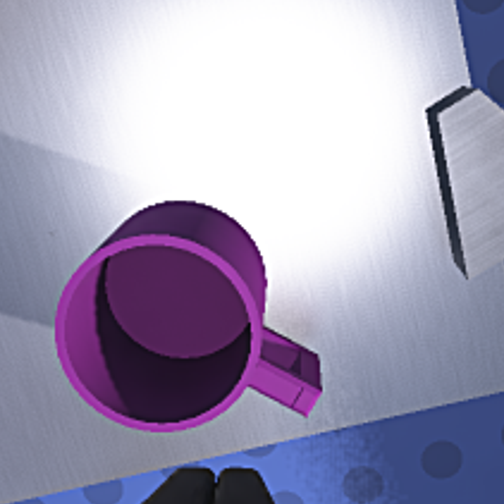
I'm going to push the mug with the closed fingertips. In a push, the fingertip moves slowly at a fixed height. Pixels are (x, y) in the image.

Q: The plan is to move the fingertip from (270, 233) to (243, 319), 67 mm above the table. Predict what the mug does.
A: It slides, and turns clockwise by about 20° (seen from above).
